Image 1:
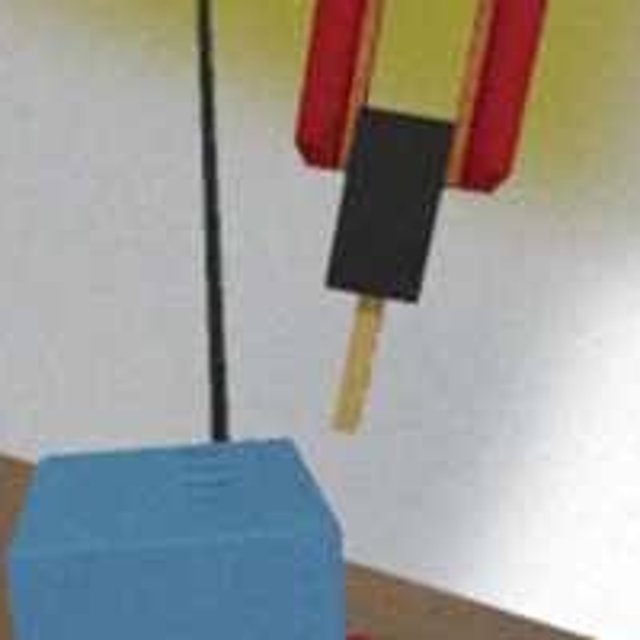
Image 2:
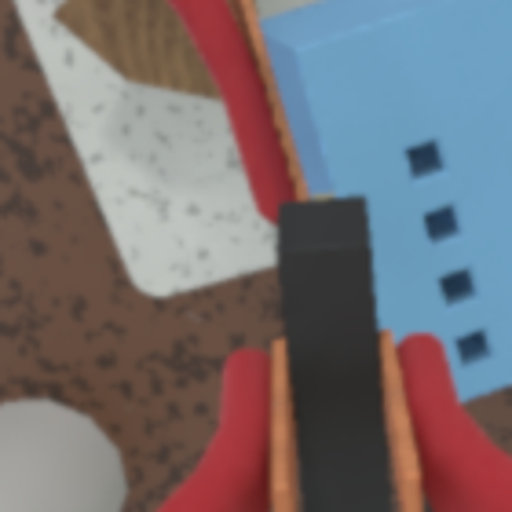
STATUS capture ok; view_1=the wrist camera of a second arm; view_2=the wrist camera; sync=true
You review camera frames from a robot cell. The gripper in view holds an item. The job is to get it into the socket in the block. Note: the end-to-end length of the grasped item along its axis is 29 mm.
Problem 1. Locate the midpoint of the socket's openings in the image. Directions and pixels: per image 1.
x=206, y=473
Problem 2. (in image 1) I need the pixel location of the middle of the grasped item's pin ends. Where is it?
x=349, y=417
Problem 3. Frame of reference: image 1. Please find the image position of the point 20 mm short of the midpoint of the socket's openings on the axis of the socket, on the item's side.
x=194, y=282
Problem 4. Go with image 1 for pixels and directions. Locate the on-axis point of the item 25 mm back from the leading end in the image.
x=400, y=169
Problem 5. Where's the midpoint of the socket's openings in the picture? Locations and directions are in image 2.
x=450, y=257
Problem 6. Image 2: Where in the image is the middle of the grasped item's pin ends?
x=333, y=305
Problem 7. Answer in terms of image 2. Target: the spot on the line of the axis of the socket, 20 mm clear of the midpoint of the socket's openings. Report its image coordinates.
x=507, y=300
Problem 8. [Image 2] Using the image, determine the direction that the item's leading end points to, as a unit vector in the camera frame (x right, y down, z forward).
[-0.01, -0.42, 0.91]
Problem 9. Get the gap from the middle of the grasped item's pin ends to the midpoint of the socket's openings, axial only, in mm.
5 mm
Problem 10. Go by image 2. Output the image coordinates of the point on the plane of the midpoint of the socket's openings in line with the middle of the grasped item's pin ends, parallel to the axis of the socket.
x=323, y=294
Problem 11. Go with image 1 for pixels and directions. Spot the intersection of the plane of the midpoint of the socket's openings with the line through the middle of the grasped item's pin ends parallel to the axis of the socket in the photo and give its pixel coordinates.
x=350, y=464
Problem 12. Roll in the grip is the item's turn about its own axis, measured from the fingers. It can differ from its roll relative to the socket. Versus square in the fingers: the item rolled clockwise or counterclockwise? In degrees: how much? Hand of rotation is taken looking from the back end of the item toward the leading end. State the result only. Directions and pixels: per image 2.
0°
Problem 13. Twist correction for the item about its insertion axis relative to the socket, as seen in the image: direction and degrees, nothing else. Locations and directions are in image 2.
counterclockwise 10°
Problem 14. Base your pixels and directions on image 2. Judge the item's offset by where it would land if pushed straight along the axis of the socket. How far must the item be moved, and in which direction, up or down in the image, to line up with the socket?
4 mm up
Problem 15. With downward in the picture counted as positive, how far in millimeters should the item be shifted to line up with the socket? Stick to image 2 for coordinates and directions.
-4 mm
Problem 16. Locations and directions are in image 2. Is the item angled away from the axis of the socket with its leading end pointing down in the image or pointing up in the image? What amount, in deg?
up, 5°
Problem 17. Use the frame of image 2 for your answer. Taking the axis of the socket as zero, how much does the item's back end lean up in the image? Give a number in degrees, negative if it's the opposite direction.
-5
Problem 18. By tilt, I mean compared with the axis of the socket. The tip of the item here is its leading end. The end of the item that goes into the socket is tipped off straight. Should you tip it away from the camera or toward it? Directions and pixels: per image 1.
away
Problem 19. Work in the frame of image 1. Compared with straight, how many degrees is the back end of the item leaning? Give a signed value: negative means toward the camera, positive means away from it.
+2°
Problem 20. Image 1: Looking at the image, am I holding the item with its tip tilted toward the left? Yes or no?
Yes
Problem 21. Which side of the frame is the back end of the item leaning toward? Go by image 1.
Right
